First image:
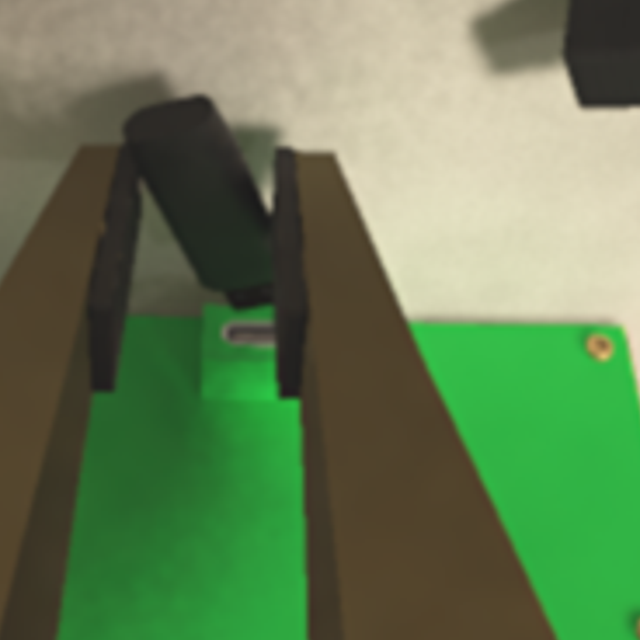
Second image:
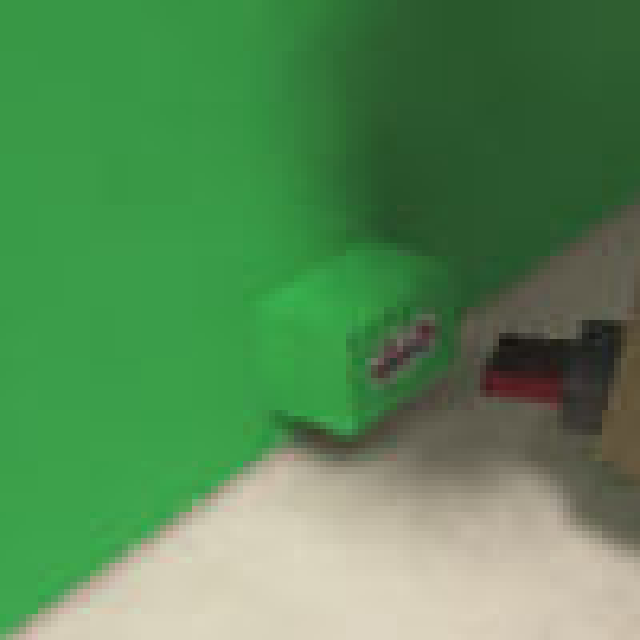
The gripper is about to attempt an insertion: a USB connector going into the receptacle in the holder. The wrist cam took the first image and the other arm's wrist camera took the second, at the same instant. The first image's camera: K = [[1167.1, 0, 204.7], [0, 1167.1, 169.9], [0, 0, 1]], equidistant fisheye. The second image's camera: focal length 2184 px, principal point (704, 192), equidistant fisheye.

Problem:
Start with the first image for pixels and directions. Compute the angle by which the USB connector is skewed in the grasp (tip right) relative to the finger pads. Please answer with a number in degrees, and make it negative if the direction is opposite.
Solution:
20
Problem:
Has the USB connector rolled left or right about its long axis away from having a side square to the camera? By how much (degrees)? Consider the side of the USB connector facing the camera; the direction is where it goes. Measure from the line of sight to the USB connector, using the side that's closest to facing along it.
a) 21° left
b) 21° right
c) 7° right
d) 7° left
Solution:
a
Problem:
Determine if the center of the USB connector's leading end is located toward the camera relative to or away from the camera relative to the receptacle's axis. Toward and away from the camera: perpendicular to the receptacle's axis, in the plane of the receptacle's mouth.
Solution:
toward
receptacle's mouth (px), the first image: (257, 333)
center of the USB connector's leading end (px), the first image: (261, 301)
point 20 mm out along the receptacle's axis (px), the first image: (264, 240)
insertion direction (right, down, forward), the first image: [-0.01, 0.69, 0.72]
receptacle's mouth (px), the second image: (404, 349)
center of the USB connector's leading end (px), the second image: (492, 363)
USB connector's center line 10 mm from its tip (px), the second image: (610, 378)
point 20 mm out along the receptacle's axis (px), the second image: (603, 413)
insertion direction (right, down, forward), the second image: [-0.87, -0.23, 0.43]
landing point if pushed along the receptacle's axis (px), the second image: (403, 334)
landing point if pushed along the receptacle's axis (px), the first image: (258, 342)
